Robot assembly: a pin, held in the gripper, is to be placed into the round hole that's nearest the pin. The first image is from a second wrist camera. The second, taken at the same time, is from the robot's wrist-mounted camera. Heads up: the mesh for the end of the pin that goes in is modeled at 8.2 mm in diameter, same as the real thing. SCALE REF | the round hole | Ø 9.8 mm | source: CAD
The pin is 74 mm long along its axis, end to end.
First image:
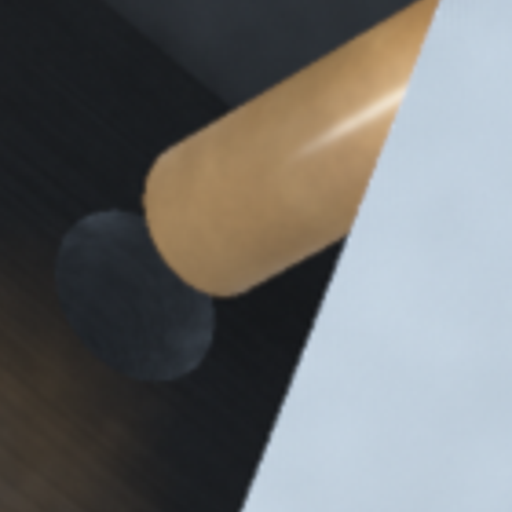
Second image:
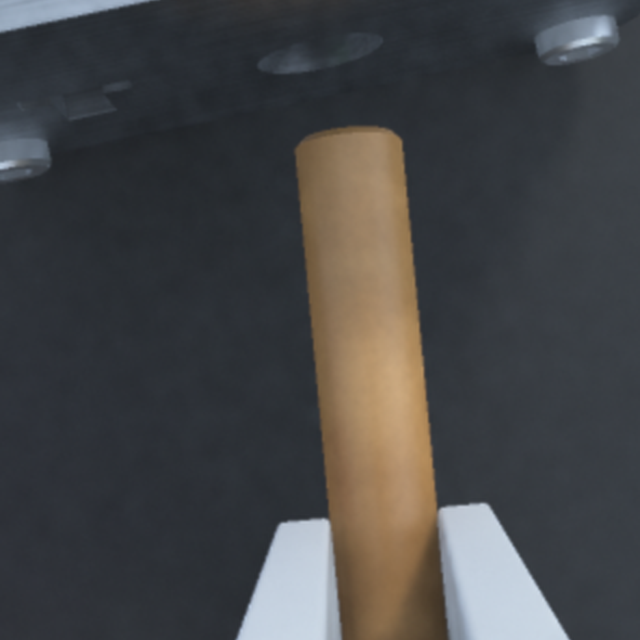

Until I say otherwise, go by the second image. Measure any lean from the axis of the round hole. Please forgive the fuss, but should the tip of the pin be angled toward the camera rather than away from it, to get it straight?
Yes

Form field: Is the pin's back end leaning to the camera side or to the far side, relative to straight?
The back end leans 2.5° to the camera side.

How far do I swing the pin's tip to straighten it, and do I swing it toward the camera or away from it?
2.5°, toward the camera

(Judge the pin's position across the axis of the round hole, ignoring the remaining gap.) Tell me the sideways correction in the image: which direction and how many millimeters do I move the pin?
Left, 0.7 mm

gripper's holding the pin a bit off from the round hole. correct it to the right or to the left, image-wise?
to the left

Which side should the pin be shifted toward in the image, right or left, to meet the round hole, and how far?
Left, 0.7 mm

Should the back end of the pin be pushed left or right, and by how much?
Right, 6.6°

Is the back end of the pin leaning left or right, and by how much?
Left, 6.6°
